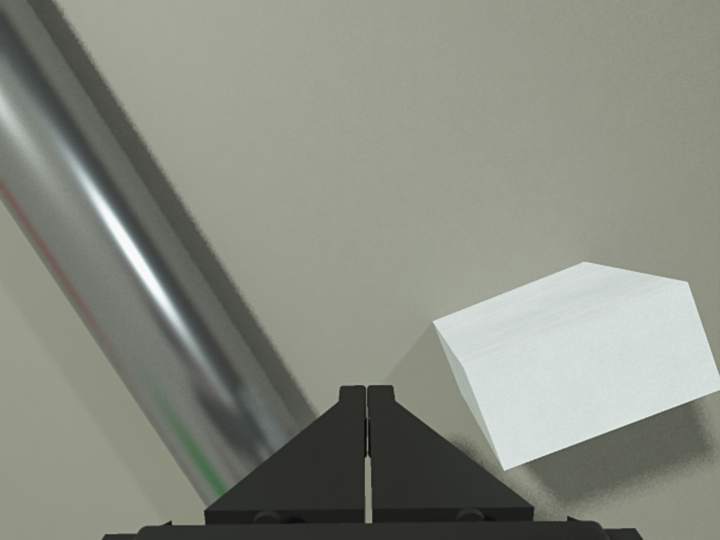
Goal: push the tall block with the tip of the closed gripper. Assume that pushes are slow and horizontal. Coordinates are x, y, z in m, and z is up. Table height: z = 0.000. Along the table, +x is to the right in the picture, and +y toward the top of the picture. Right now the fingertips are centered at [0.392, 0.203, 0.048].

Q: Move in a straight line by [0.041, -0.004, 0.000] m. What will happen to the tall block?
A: It slides, and turns counterclockwise by about 15° (seen from above).

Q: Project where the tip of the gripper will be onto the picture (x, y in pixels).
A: [505, 417]

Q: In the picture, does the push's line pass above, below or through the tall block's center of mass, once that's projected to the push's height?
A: Below it
